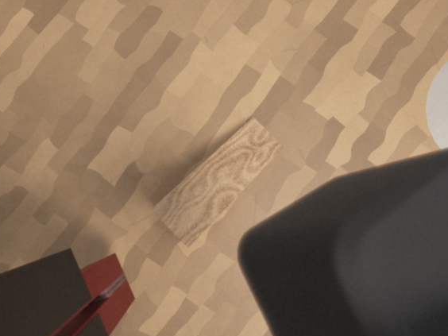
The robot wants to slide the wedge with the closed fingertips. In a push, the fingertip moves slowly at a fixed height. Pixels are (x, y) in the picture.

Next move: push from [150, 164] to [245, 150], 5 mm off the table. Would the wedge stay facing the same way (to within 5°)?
No
